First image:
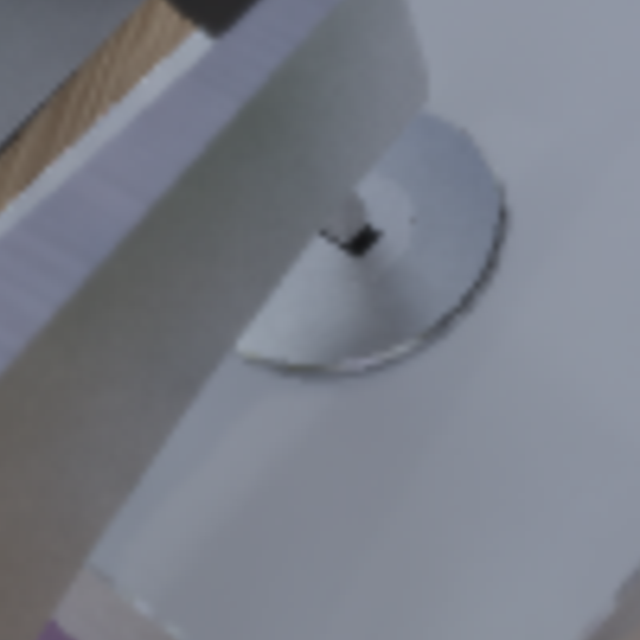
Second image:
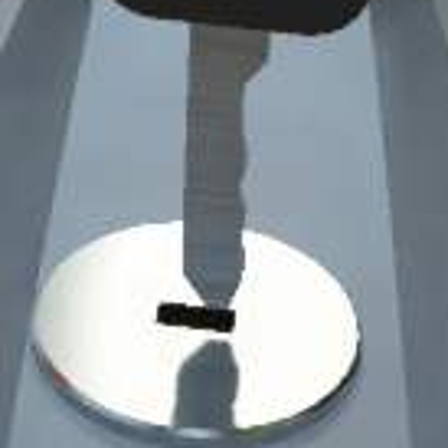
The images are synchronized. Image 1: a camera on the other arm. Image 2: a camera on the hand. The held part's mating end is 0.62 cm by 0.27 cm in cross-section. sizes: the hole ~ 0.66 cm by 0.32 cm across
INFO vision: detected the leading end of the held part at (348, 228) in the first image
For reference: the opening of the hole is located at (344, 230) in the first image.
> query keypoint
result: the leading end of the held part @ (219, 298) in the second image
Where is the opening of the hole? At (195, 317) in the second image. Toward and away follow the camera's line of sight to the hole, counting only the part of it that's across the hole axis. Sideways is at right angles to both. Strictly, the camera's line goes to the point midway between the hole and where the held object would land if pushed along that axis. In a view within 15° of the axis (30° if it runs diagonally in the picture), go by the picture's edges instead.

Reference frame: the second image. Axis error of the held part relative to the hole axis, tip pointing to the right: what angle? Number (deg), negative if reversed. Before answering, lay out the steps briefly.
Tip at (219, 298)
20 mm back along its center line: (228, 85)
If it were straight, that would be at (228, 85)
The difference has a component of 0.0 px to the right
At about 12.72 px/mm, that's 0.0 / 12.72 = 0.0 mm
Its tail end leans asin(0.0 / 20) = 0° that way
Final answer: 0

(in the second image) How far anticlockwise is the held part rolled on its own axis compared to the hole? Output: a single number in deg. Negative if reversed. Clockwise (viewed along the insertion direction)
-1

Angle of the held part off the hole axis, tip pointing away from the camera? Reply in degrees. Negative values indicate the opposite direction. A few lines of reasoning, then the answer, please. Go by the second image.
If it were straight, the held part would be seen about 53° from end-on
It's seen about 53° from end-on
Its tail end leans 53 - 53 = 0°
Final answer: 0

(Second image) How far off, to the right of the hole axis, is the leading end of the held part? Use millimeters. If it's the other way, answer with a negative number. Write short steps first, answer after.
Tip at (219, 298), hole at (195, 317)
Gap along the axis ≈ 2.6 mm
Pushed straight in, it lands at (218, 324)
Its miss has a component of 22.5 px to the right
Scale that way ≈ 12.05 px/mm
Offset = 22.5 / 12.05 = 1.9 mm
Final answer: +1.9
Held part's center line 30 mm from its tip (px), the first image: (250, 16)
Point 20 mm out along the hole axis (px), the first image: (281, 95)
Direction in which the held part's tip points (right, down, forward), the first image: [0.07, 0.61, 0.79]
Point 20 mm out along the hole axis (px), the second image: (204, 107)
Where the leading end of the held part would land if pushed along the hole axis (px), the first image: (355, 245)
